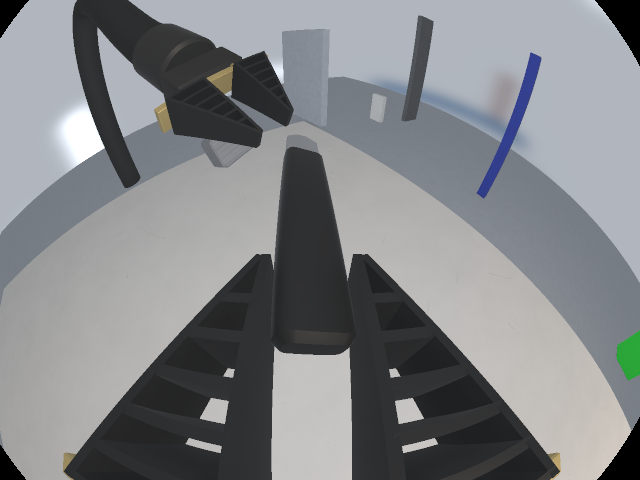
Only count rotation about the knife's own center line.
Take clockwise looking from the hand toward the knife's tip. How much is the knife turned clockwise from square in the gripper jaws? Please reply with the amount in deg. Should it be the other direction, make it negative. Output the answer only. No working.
+18
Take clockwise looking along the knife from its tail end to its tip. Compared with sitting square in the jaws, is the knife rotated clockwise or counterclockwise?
Clockwise
